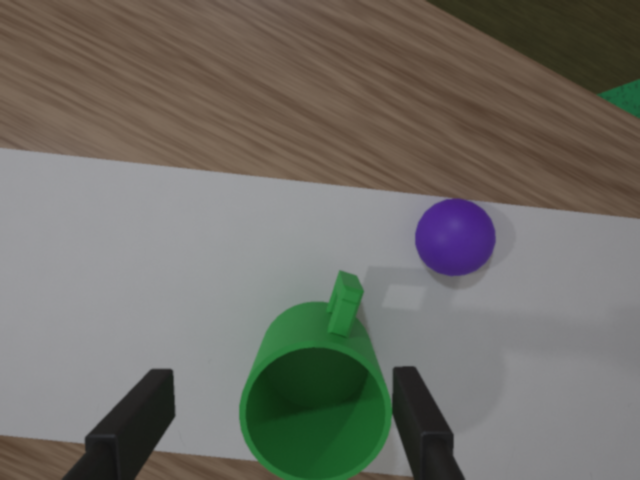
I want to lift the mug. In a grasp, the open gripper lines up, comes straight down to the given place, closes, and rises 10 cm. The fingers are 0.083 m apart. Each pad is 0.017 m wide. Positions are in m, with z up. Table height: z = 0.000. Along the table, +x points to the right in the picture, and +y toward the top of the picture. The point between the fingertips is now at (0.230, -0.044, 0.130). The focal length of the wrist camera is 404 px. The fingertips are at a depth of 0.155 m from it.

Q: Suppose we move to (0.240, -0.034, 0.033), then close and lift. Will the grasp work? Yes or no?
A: Yes

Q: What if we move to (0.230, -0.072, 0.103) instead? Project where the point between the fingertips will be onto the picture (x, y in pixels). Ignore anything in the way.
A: (289, 422)

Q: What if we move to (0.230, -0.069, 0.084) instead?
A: (292, 395)

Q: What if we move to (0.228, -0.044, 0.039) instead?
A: (293, 319)

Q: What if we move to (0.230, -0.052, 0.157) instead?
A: (276, 457)

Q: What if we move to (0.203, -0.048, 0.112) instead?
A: (224, 382)

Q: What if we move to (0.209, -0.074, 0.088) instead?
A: (250, 409)

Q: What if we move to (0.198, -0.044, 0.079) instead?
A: (230, 343)

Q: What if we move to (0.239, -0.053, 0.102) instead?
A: (308, 382)
